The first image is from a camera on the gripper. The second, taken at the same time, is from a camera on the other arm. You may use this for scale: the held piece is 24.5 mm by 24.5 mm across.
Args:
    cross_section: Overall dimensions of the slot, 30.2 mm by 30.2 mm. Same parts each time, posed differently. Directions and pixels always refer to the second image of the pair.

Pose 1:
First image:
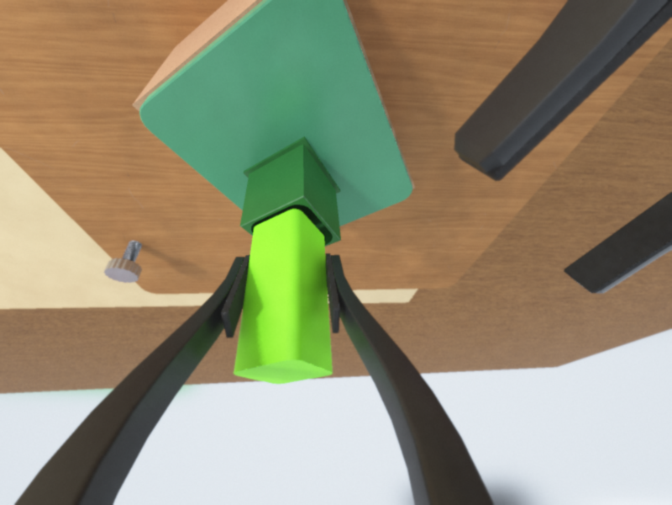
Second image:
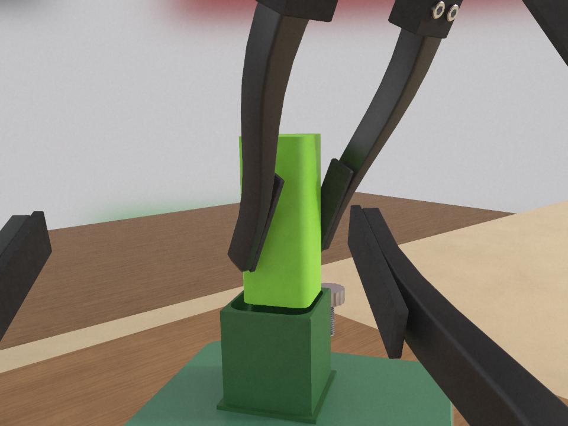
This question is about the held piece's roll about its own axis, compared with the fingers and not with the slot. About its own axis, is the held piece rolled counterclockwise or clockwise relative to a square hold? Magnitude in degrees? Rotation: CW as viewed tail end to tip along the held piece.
counterclockwise, 31°

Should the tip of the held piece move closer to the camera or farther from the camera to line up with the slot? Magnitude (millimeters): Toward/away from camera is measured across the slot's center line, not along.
farther, 0.6 mm

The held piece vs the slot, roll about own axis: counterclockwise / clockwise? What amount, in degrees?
0°

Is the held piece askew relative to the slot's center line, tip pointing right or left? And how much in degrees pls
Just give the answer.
0°
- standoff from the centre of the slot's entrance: 1.5 mm

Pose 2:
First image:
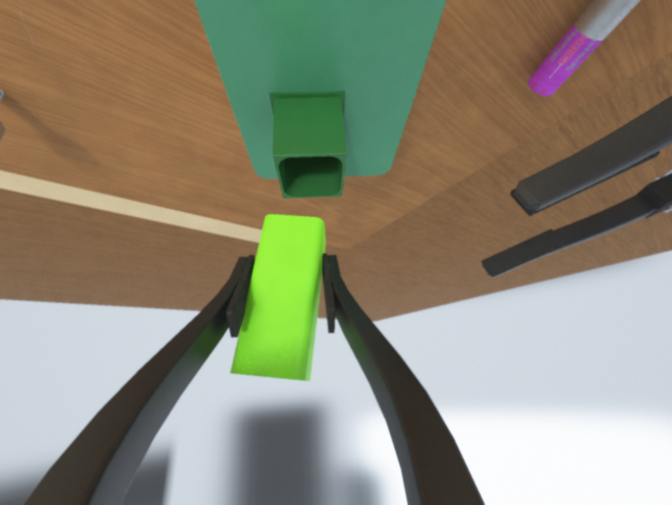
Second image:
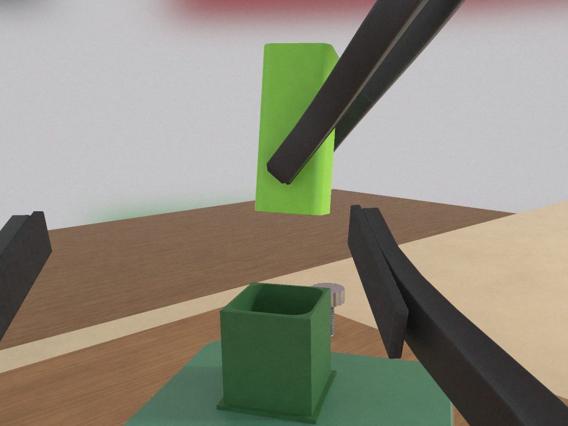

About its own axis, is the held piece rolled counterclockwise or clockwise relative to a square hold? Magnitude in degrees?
counterclockwise, 5°

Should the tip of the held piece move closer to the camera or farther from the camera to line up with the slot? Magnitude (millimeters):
closer, 5.5 mm

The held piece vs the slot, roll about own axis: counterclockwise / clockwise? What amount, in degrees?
counterclockwise, 2°

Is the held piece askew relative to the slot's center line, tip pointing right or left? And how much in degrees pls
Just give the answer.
left, 4°
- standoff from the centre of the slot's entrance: 31.5 mm
